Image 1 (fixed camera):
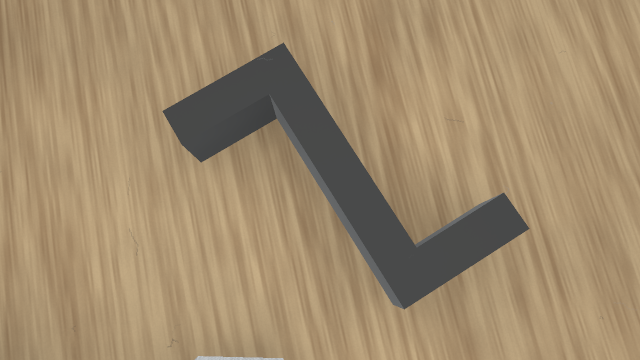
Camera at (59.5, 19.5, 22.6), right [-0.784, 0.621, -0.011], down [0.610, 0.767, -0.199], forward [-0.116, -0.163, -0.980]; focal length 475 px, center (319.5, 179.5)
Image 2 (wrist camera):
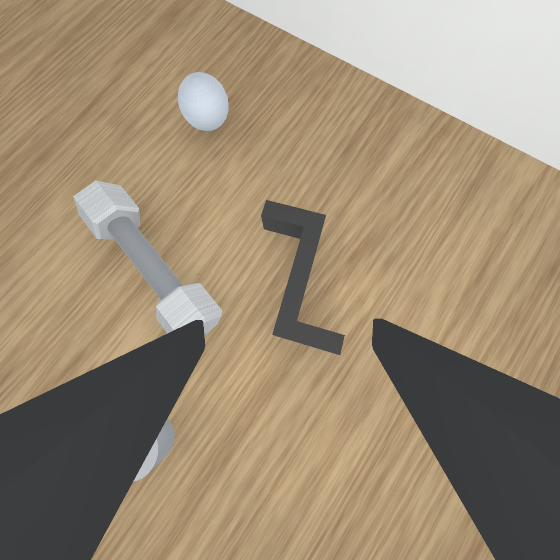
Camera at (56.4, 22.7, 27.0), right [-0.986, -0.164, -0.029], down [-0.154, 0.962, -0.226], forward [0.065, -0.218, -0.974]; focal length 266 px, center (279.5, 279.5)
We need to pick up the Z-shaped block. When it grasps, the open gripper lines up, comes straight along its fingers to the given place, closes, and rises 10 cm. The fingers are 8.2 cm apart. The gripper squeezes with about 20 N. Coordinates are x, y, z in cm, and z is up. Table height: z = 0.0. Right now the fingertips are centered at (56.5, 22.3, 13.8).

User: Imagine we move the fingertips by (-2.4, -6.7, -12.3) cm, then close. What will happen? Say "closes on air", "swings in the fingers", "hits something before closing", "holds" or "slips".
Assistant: holds

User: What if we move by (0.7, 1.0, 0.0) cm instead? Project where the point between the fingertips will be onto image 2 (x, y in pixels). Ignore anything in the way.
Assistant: (269, 351)

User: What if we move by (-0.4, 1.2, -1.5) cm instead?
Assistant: (292, 358)
